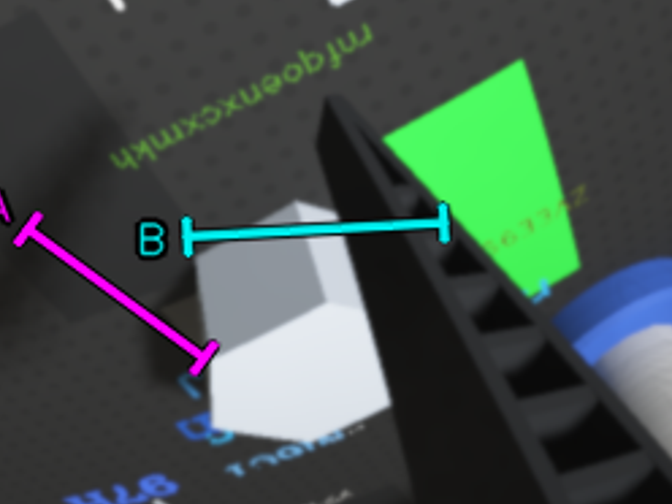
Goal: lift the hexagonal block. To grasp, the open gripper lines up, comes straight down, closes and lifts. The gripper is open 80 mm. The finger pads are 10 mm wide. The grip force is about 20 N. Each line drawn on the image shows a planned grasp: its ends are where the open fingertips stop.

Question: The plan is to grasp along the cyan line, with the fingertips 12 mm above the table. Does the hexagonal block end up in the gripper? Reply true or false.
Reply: false
